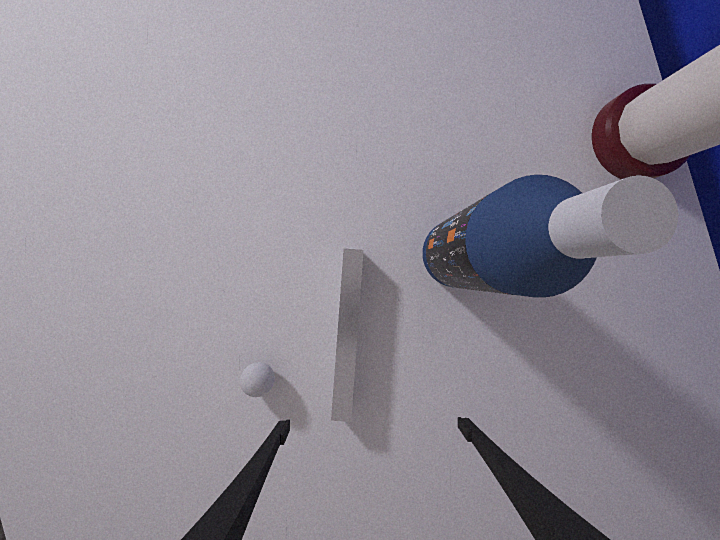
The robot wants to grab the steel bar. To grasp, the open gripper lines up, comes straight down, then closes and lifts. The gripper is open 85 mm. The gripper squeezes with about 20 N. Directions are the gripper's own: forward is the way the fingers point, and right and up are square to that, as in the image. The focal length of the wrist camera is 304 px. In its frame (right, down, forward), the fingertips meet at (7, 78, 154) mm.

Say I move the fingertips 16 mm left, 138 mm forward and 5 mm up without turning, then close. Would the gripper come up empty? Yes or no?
No

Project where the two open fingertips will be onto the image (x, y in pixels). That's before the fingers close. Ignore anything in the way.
(303, 348) and (392, 347)

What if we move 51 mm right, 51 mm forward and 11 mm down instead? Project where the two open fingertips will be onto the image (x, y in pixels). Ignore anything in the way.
(382, 402) and (506, 401)

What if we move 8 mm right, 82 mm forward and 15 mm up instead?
(323, 353) and (432, 352)

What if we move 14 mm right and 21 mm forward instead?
(321, 406) and (468, 404)

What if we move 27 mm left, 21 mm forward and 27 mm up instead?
(250, 360) and (397, 359)
